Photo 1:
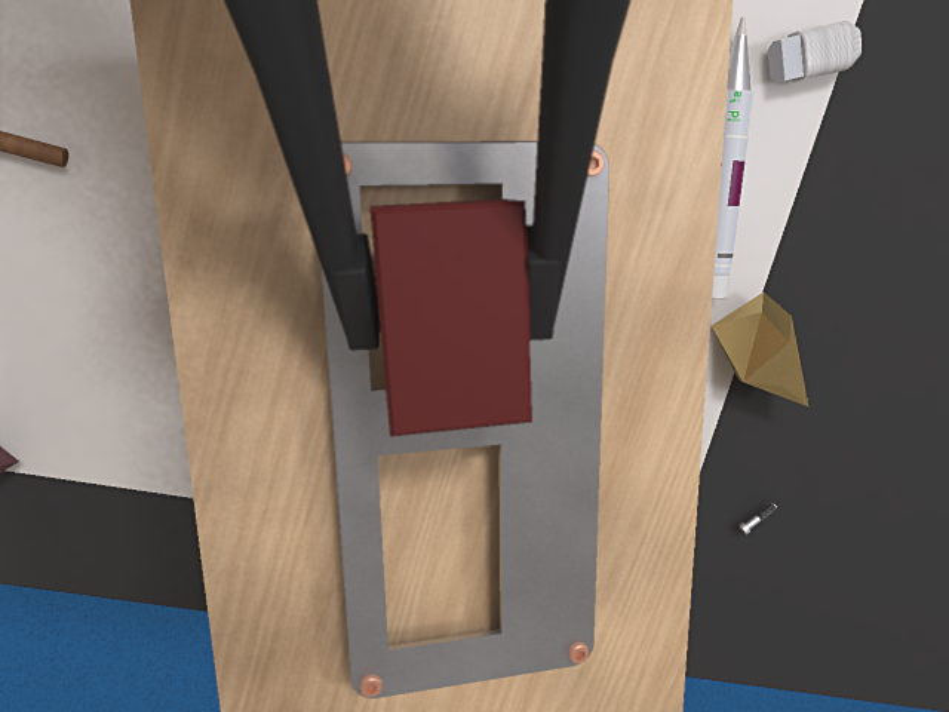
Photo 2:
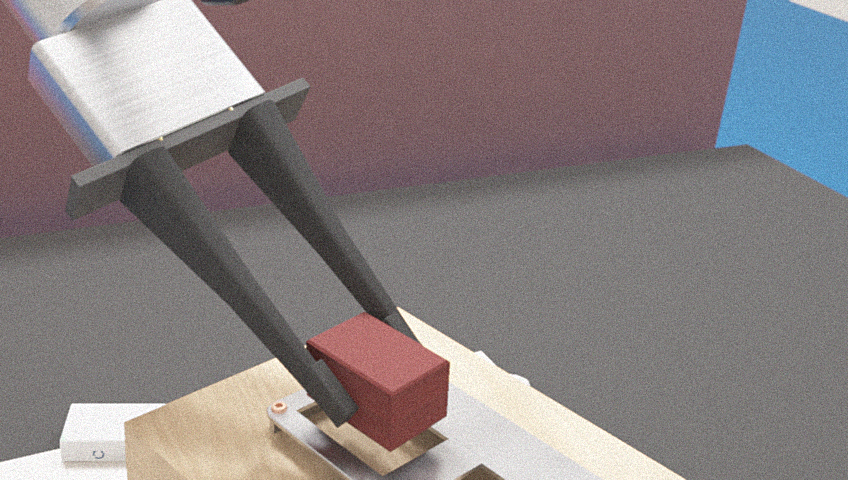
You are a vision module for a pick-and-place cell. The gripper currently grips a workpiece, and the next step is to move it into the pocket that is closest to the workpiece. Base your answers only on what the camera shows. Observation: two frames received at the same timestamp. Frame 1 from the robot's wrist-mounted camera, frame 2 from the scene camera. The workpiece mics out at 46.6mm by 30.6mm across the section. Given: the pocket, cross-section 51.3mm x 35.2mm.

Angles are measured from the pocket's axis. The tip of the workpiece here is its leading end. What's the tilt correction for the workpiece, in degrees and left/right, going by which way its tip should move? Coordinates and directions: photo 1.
3.0° left
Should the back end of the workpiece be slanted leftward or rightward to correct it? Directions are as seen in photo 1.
It should be slanted rightward.
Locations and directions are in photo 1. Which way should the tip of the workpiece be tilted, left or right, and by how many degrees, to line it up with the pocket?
Left, 3.0 degrees
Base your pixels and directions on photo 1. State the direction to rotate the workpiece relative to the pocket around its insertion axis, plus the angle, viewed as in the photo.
clockwise, 2.0°
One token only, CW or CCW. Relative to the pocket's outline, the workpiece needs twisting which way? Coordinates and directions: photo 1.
CW
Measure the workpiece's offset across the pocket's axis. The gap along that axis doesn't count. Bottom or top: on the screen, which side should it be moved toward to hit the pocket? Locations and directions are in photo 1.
top
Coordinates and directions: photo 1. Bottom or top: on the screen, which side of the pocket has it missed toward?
bottom
